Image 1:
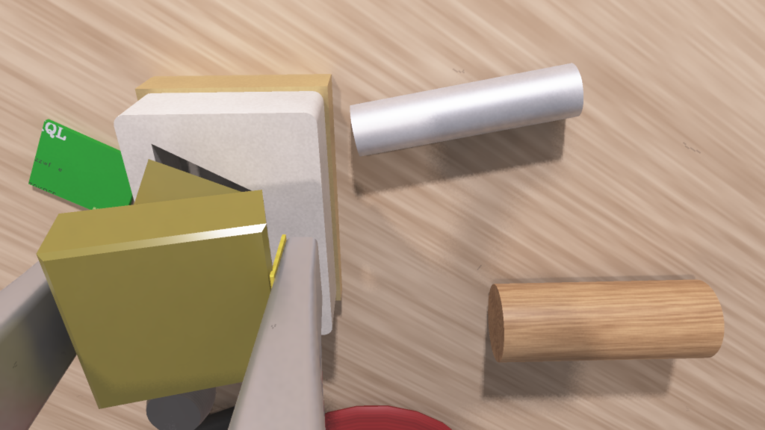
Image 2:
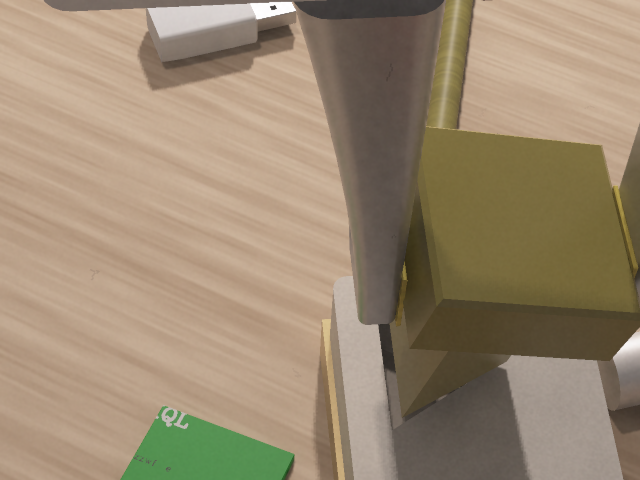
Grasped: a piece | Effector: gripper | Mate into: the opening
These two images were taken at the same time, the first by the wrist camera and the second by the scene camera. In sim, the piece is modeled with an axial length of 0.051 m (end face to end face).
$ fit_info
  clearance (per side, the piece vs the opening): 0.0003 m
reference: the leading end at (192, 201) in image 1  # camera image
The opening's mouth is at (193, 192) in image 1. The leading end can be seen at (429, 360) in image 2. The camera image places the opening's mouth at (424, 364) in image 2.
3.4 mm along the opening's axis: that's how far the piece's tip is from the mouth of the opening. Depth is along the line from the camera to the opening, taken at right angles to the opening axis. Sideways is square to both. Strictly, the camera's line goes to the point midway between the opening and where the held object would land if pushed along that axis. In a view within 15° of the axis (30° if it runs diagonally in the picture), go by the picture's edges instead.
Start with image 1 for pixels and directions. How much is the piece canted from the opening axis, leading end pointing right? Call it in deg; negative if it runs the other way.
-11

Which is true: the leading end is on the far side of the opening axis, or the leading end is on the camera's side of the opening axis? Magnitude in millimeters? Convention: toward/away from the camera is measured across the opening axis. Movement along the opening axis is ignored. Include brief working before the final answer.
Image 1: leading end at (192, 201), opening at (193, 192)
Image 2: leading end at (429, 360), opening at (424, 364)
Let g be the gap along the axis, d the offset away from image 1's camera, and s the offset to the right in image 1
s ≈ 1.2 mm
In image 1 it looks 2.1 mm out along the axis: 0.54 g + 0.84 d - 0.01 s = 2.1
In image 2 it looks 1.0 mm out along the axis: 0.5 g - 0.8 d - 0.32 s = 1.0
Solving: g = 3.3 mm, d = 0.4 mm
=> 0.4 mm to the far side

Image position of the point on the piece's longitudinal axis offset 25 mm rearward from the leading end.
(186, 251)

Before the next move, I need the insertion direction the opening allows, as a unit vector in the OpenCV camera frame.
[-0.01, -0.49, 0.87]

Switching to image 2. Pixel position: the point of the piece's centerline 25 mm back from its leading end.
(473, 295)

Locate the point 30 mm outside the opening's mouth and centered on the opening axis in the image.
(438, 284)

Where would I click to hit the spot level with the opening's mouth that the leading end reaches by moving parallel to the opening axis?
(428, 368)

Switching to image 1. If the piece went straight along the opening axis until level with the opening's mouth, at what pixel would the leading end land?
(196, 195)
